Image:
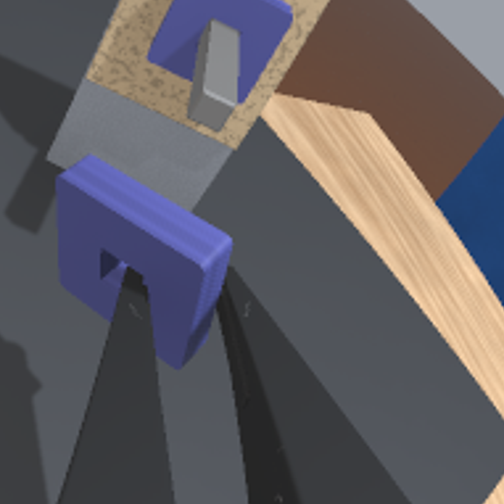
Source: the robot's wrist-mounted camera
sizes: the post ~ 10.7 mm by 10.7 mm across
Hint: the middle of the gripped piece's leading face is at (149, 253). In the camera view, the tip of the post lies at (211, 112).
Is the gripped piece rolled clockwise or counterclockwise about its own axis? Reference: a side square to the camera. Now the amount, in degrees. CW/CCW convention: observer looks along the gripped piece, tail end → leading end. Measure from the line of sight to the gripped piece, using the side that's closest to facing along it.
Counterclockwise, 25°
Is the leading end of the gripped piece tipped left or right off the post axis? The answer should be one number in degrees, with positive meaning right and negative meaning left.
+29
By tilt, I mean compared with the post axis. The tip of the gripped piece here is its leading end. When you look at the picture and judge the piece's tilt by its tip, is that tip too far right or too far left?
The tip is too far right.
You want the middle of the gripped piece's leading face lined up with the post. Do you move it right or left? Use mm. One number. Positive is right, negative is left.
+9.0
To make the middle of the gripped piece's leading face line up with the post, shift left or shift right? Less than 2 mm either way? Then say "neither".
Right
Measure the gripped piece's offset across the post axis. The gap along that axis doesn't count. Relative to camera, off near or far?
Far
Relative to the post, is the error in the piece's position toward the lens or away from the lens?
Away from the lens
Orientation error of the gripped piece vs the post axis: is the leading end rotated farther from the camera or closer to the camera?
Closer
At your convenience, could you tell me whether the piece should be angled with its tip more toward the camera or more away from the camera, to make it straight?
Away
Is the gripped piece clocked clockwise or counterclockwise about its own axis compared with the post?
Counterclockwise
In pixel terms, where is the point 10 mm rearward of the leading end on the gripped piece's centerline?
(121, 278)
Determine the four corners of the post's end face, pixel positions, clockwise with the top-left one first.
(204, 93), (232, 107), (217, 131), (189, 117)
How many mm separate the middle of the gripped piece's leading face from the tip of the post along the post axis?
45.0 mm
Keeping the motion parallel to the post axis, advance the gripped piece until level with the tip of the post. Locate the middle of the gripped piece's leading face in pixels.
(173, 146)
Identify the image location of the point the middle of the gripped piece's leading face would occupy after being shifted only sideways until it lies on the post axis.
(197, 217)
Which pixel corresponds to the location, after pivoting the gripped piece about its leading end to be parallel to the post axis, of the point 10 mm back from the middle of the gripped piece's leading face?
(142, 283)
